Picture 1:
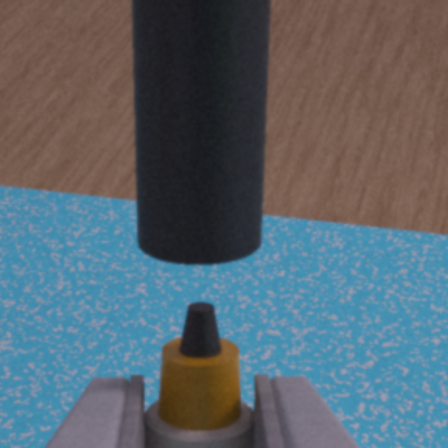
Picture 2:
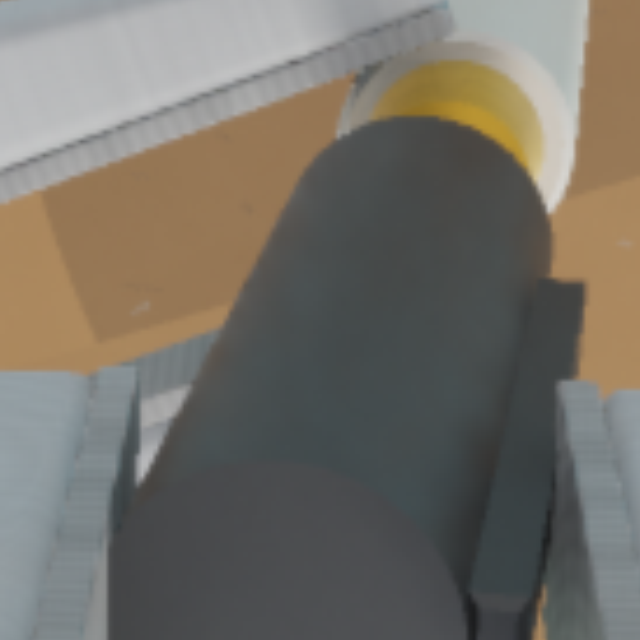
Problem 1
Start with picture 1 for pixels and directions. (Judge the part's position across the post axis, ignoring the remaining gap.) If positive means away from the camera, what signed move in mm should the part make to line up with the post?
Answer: +1 mm
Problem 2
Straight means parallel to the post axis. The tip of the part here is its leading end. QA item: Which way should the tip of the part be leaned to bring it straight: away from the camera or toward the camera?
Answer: The tip should be leaned 1.6° toward the camera.
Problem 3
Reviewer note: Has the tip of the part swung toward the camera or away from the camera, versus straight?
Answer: The tip has swung 1.6° away from the camera.
